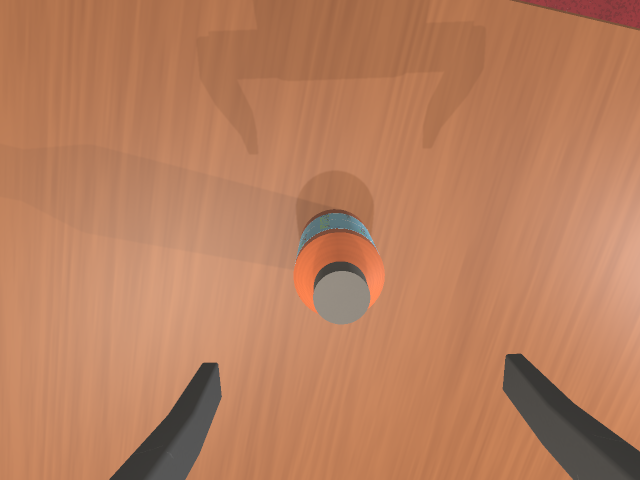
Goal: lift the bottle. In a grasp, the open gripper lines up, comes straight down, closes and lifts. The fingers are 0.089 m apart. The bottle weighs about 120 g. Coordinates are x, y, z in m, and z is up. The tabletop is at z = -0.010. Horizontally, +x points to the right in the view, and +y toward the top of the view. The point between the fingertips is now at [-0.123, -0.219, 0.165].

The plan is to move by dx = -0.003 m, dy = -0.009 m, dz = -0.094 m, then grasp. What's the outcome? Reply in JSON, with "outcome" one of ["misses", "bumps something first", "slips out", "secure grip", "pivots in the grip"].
{"outcome": "secure grip"}

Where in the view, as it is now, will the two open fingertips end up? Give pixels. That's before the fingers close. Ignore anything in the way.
[258, 295] and [421, 290]

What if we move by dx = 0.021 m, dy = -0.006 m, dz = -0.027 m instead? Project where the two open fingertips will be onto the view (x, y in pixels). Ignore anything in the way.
[291, 353] and [525, 346]

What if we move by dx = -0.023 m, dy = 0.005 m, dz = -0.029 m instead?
[178, 325] and [412, 318]
